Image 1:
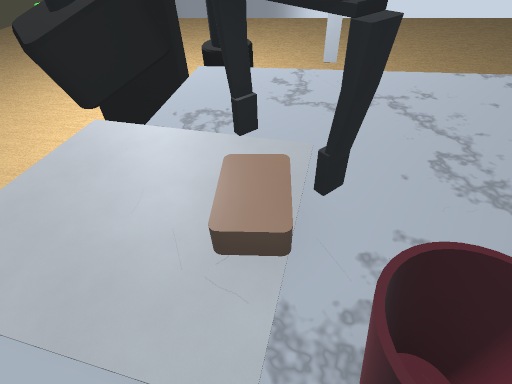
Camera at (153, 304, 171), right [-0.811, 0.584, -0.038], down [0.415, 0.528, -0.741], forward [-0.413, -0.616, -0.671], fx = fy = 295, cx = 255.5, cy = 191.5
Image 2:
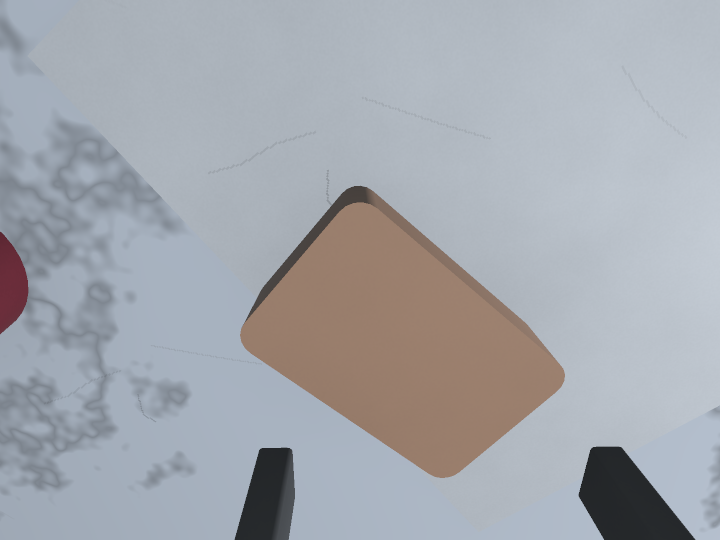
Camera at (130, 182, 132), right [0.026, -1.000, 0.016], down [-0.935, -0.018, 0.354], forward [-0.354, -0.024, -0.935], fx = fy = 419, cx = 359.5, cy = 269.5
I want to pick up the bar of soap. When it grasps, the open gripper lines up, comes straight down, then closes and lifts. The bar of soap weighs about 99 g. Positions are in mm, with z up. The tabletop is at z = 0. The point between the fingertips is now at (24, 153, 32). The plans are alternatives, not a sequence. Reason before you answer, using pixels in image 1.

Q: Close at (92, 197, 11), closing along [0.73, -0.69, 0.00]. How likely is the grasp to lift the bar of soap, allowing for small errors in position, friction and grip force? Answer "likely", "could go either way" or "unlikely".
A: Open fingertips: (180, 241) and (314, 252)
Their height above the table: 11 mm
Way in: clear.
The fingers overlap it by 15 mm from their tips.
Width at the pads: 55 mm
Once gripped, the pads press on it about 5° from head-on.
Weight: about 99 g
Center of mass: (254, 199), 41 mm horizontally from the middle of where it's gripped
The pads can hold that.
Answer: likely

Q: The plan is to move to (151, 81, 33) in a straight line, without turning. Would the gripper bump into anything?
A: Path of the gripper's tip: (282, 155) to (98, 171)
Height above the table: 32 mm to 33 mm
Nothing is in the way.
Answer: No

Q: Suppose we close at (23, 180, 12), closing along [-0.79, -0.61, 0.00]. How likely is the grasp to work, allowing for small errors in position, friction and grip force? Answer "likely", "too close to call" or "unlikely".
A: Open fingertips: (293, 232) and (313, 157)
Their height above the table: 12 mm
Way in: a finger hits the bar of soap at (276, 226).
Answer: unlikely
